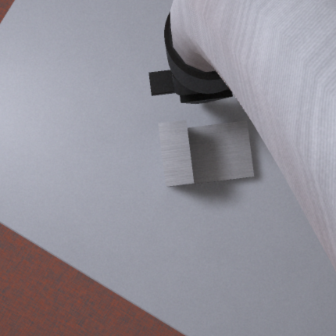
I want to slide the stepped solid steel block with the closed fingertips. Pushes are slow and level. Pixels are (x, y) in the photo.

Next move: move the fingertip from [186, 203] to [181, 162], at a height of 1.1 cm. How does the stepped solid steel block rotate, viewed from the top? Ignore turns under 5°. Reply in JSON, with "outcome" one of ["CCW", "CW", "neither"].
{"outcome": "CW"}

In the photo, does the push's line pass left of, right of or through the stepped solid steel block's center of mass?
Left of it

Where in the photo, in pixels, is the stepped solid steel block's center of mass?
[192, 154]
